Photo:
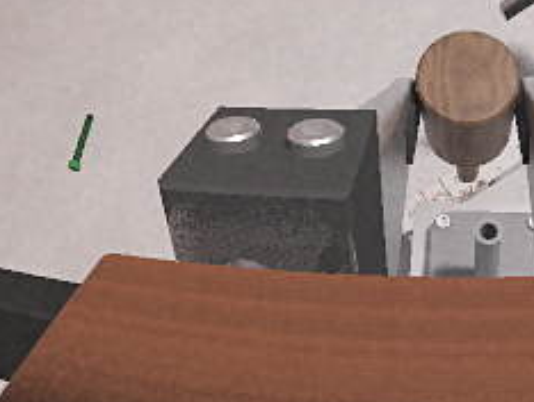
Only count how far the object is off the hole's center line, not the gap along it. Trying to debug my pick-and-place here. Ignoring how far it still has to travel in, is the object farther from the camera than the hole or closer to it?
Closer
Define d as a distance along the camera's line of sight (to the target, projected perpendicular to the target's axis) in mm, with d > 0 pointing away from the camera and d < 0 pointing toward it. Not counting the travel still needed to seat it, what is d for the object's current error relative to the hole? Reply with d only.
-4
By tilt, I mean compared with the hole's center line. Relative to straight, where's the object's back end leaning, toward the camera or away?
It's leaning toward the camera.
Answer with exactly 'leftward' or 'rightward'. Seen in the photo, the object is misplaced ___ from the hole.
leftward
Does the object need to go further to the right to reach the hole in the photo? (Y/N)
Y
